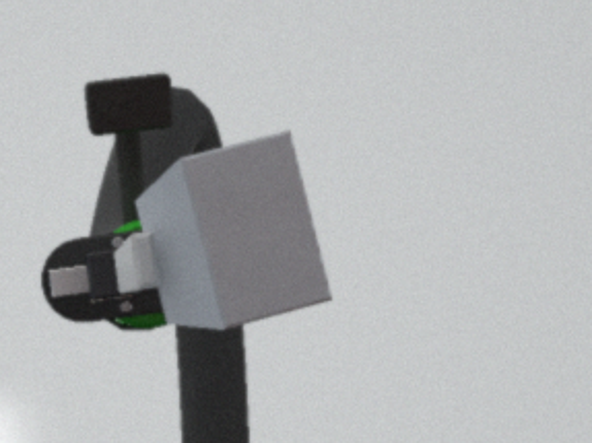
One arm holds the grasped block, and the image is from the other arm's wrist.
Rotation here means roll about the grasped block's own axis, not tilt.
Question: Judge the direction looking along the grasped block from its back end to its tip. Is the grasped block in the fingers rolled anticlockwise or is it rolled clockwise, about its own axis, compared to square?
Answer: clockwise

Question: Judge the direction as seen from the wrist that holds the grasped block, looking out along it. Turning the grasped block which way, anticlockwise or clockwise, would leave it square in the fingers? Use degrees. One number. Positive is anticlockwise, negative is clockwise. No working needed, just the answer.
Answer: +7

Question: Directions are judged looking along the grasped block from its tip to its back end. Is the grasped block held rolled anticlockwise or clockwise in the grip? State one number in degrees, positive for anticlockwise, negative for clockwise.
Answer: +7

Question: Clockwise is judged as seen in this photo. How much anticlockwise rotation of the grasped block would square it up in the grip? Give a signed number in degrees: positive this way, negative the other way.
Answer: -7
